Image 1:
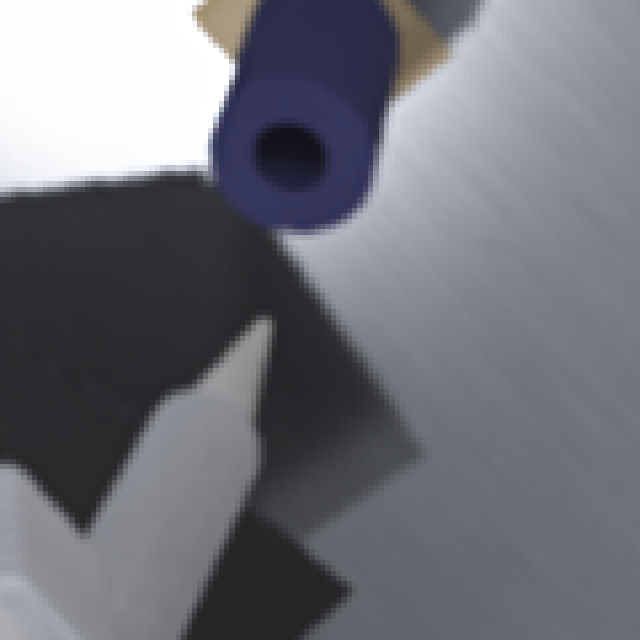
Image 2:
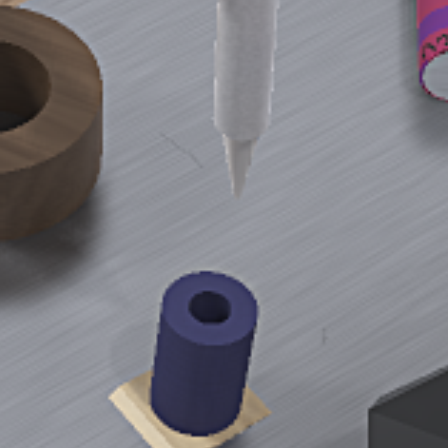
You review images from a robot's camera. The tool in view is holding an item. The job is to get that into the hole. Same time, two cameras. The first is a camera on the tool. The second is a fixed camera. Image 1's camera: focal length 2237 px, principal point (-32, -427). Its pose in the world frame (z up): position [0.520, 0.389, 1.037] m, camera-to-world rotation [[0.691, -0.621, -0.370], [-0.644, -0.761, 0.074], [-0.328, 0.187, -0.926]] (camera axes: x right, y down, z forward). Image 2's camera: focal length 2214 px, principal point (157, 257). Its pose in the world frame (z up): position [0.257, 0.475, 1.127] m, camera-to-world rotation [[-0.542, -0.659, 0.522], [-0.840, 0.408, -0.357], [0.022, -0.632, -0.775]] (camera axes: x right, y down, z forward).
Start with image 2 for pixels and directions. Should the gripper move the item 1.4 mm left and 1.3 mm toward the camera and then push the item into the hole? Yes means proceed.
No. Tilt the item's tail end 4 degrees right and 5 degrees away from the camera, pivoting on its tip. Then make that move, and slide it straight in.
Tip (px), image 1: (264, 325)
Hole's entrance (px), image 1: (290, 157)
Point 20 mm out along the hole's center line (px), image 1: (256, 274)
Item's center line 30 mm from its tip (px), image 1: (157, 536)
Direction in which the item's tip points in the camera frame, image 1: [0.36, -0.17, 0.91]
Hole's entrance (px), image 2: (210, 307)
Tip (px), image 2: (237, 196)
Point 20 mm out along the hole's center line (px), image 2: (223, 223)
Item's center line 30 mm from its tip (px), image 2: (244, 62)
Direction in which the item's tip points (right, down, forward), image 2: [0.00, 0.60, 0.80]
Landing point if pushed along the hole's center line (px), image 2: (219, 303)
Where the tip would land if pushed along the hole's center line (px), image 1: (305, 172)

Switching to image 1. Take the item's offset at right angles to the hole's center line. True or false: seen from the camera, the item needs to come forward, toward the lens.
True

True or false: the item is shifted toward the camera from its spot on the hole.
False

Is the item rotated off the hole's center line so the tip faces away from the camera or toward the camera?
Away

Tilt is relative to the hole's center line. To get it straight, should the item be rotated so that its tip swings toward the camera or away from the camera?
Toward the camera
